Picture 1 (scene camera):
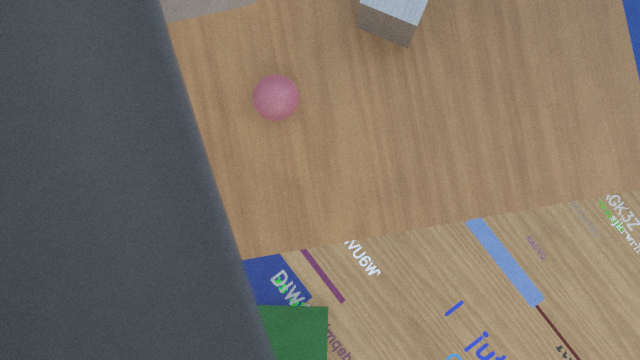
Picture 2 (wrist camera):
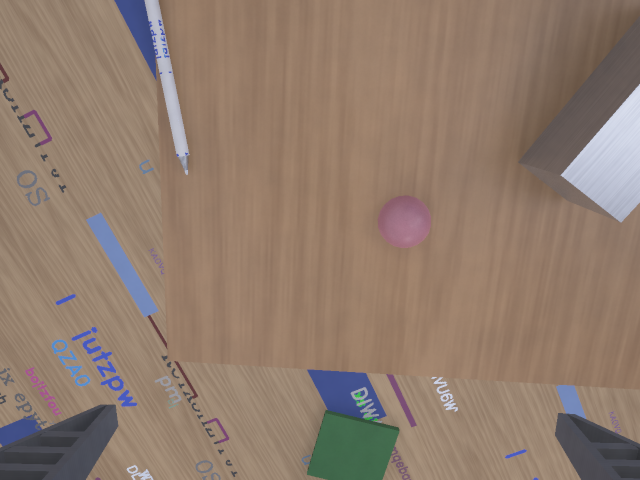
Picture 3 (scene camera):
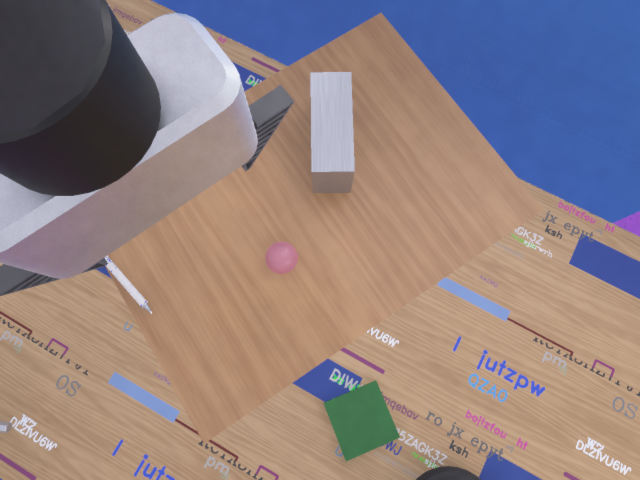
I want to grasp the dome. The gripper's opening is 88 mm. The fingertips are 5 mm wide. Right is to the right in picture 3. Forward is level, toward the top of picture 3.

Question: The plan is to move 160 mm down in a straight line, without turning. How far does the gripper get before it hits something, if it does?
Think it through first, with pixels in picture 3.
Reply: Path of the gripper's tip: (176, 212) to (232, 267)
Height above the table: 209 mm to 49 mm
Nothing is in the way.
Answer: All the way
